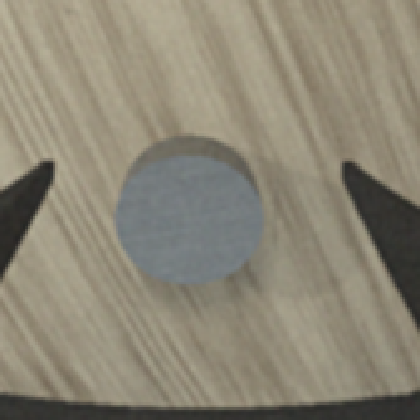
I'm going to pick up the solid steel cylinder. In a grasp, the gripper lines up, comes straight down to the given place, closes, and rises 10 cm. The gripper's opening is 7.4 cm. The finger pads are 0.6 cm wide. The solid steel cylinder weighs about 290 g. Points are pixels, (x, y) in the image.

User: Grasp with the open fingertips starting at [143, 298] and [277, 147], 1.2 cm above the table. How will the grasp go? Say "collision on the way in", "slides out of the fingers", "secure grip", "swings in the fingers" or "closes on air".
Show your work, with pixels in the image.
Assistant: Way in: clear.
The fingers overlap it by 1.0 cm from their tips.
Width at the pads: 4.5 cm
Once gripped, the pads press on it about 15° from head-on.
Weight: about 290 g
Center of mass: [189, 209], 0.9 cm horizontally from the middle of where it's gripped
The pads can hold that.
Answer: secure grip
